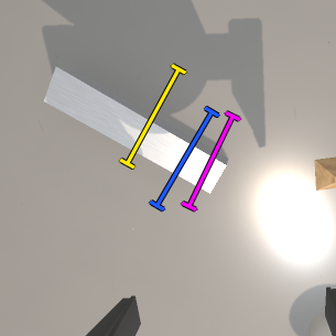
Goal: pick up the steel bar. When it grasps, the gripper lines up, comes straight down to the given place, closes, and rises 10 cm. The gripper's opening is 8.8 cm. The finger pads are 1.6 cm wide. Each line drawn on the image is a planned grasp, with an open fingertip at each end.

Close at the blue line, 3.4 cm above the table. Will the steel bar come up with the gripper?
No.
